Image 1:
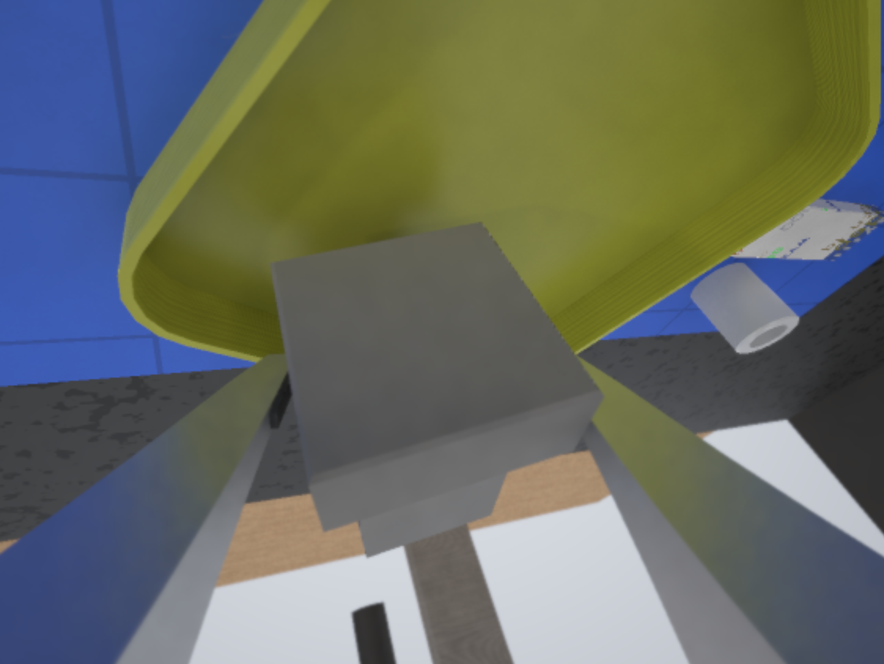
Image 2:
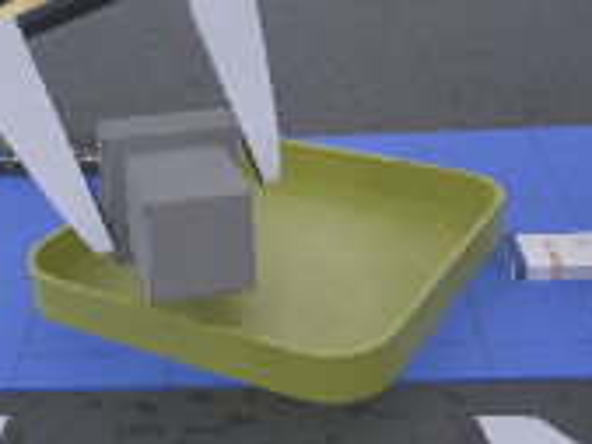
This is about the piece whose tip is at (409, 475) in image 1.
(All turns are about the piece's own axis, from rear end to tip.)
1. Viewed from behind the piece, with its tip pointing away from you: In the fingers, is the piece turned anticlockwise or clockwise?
Anticlockwise
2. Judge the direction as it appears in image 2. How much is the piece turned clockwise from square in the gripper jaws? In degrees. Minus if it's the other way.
18
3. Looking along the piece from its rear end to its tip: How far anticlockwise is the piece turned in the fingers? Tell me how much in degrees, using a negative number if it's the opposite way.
18
